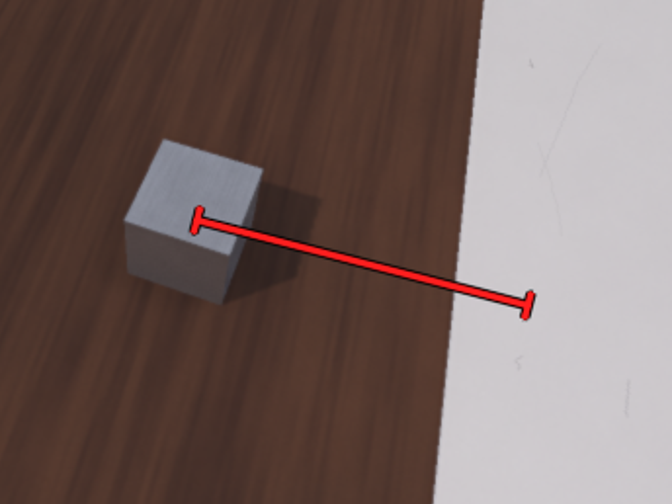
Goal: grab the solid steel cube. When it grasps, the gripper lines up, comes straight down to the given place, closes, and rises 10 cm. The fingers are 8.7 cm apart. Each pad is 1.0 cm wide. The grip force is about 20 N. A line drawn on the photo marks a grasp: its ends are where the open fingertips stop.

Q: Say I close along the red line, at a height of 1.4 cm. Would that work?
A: No
